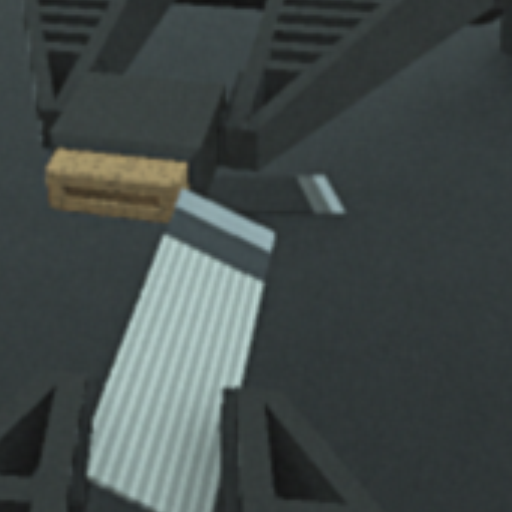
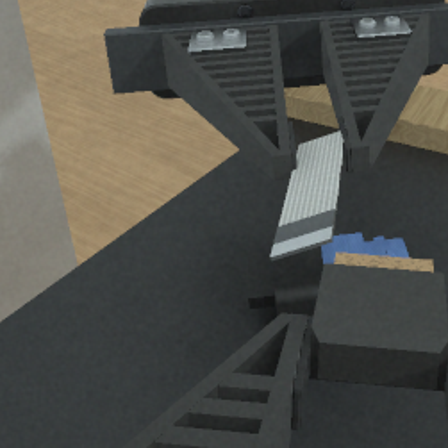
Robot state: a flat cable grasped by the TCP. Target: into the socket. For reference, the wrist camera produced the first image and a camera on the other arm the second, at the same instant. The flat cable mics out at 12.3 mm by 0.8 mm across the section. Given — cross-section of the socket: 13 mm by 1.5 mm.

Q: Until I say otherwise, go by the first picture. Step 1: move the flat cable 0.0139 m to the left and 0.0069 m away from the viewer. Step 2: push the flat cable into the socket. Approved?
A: No. Tilt the flat cable's back end 4° away from the viewer, pivoting on its tip. Twist it 24° anticlockwise, as seen from its back end. Then make that move, and guide it straight in.

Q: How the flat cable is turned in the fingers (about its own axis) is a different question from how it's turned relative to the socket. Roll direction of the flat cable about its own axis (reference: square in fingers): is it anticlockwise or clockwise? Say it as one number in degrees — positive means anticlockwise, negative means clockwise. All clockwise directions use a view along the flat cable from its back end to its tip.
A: -19
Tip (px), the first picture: [227, 213]
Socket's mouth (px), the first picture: [111, 198]
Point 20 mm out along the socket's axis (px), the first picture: [60, 301]
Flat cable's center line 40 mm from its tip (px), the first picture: [154, 453]
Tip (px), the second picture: [301, 249]
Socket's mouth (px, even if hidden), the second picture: [383, 269]
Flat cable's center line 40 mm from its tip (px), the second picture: [320, 148]
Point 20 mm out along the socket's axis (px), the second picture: [386, 215]
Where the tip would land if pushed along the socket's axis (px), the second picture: [299, 256]
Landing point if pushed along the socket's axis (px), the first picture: [230, 203]

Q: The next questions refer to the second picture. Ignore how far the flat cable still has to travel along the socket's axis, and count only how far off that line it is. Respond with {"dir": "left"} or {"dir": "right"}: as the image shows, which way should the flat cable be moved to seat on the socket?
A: {"dir": "right"}
